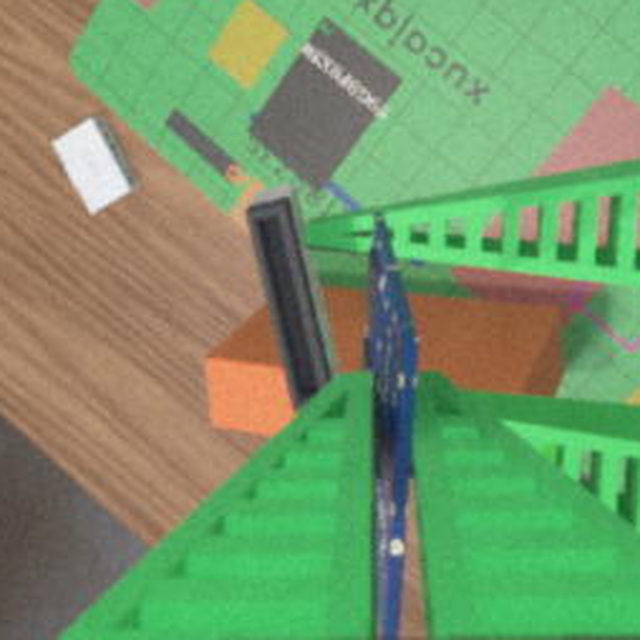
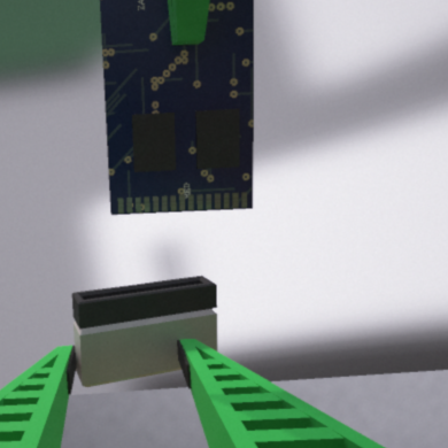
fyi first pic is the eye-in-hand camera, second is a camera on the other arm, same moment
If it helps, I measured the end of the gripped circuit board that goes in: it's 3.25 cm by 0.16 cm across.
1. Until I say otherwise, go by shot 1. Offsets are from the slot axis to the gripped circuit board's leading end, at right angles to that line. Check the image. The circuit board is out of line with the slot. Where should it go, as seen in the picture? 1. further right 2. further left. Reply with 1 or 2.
2
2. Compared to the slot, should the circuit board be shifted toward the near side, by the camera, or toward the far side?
Toward the far side, 9.1 mm.
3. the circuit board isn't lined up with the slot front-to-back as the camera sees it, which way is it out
forward, toward the camera
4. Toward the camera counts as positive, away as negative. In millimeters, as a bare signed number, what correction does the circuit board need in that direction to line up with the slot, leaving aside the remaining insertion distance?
-9.1
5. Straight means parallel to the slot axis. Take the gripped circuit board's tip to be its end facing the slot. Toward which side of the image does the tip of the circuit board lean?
Left
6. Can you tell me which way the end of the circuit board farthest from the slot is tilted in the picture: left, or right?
Right
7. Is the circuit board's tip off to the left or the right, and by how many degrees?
The left, 2.7°
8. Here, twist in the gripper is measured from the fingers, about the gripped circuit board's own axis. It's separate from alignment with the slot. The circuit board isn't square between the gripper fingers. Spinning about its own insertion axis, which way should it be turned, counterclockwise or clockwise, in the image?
counterclockwise
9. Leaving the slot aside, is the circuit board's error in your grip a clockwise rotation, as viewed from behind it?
Yes
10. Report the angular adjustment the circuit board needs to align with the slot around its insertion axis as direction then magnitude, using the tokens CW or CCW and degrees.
CCW 17.1
